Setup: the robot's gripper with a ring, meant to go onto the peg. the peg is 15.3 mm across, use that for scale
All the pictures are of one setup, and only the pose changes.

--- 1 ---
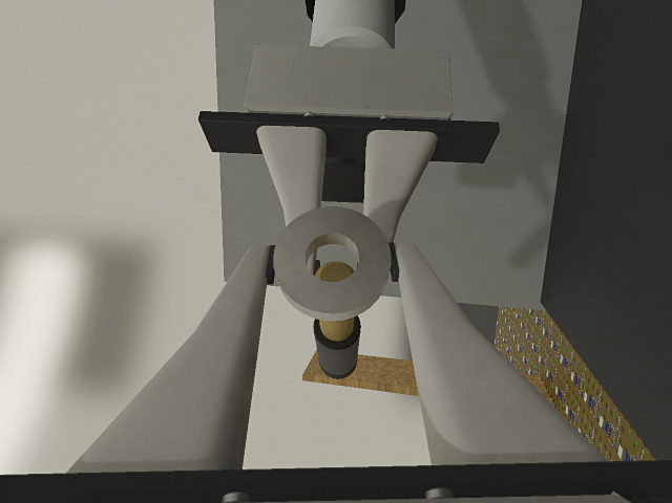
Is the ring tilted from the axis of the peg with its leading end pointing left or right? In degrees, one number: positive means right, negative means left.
-0.5

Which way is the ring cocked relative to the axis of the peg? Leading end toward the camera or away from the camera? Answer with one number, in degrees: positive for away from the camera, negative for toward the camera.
2.6

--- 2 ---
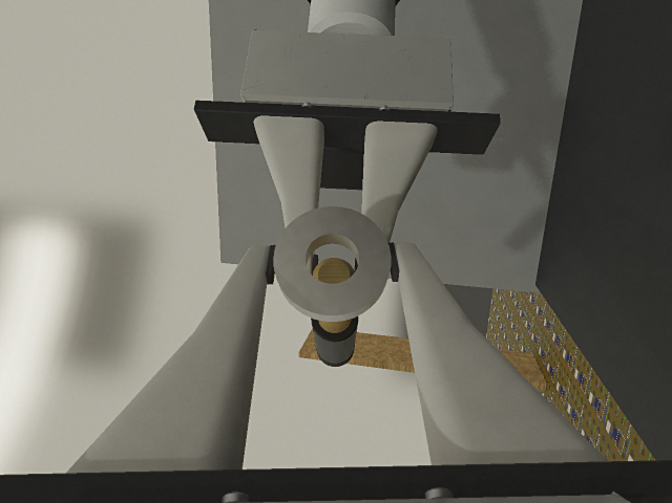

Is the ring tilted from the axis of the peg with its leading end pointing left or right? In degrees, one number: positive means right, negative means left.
-0.1

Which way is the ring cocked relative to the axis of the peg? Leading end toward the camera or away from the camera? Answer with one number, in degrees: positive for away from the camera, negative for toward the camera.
2.2

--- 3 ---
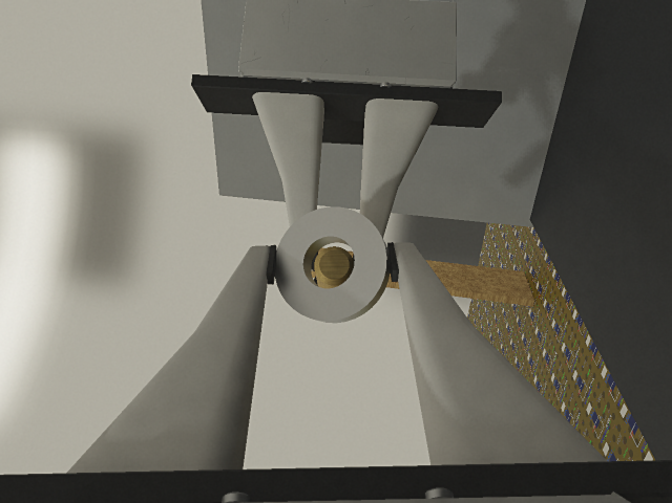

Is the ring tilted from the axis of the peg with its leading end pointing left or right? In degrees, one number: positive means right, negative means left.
15.5

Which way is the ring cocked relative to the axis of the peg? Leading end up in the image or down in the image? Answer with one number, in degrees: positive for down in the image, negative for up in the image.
0.3

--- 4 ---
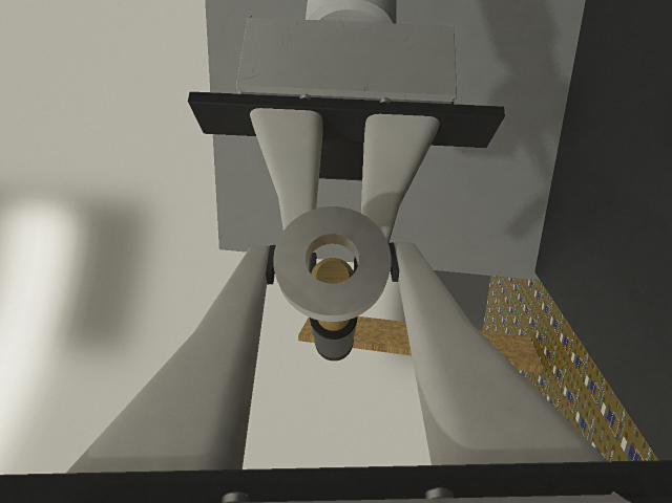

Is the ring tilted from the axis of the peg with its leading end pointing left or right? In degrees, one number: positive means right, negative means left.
0.0

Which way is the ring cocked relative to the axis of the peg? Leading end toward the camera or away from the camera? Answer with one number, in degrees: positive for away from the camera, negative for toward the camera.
0.0

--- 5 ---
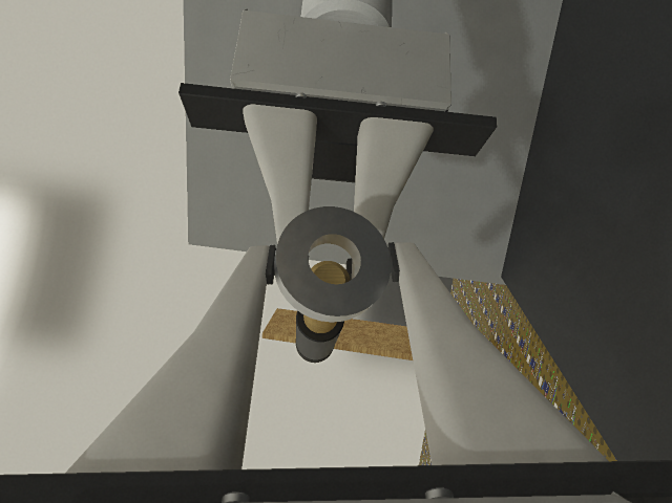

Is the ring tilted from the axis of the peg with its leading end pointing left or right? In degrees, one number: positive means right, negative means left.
-7.1

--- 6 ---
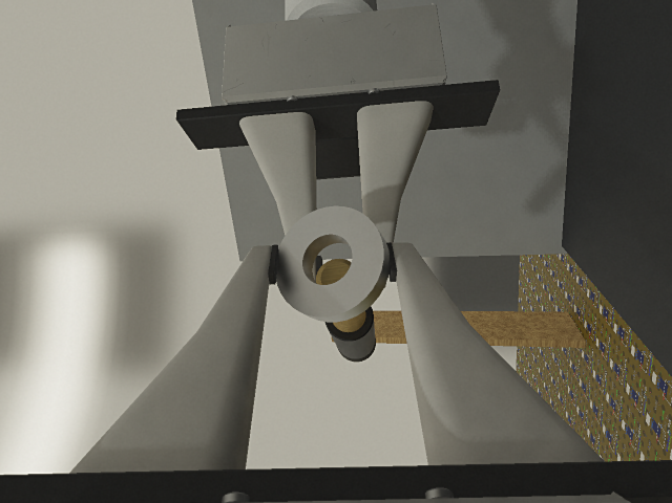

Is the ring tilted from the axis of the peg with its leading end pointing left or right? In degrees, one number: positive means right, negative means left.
15.2

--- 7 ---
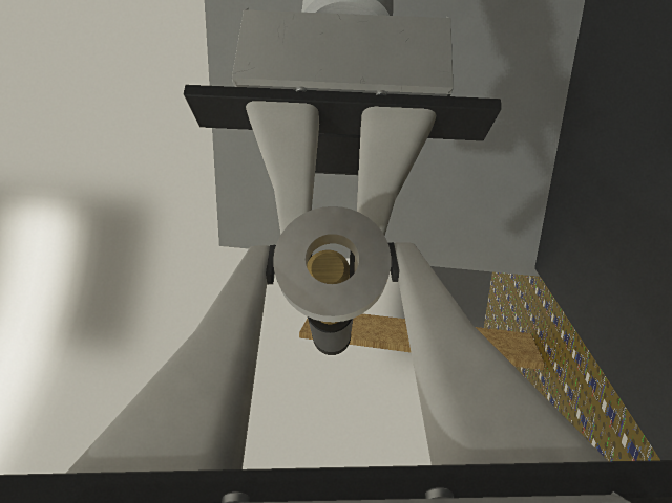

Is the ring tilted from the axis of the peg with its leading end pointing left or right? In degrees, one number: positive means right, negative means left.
0.3

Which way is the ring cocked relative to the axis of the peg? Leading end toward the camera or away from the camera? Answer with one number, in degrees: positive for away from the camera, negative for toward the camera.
0.5

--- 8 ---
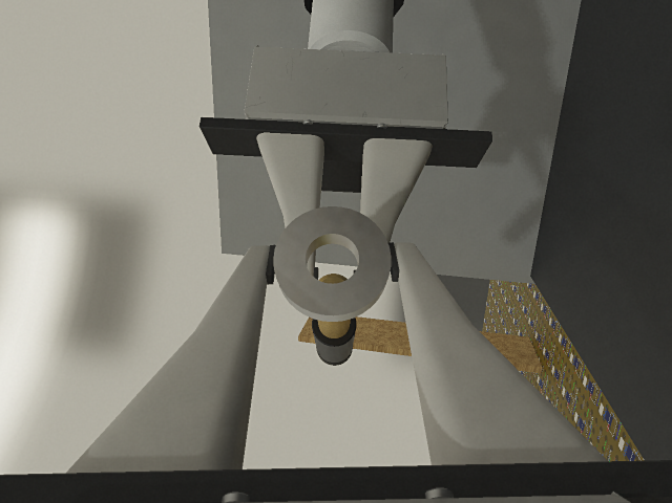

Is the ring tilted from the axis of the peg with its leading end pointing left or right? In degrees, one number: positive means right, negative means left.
-0.1

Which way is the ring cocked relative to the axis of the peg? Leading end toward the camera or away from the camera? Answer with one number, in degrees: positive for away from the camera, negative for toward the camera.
0.0
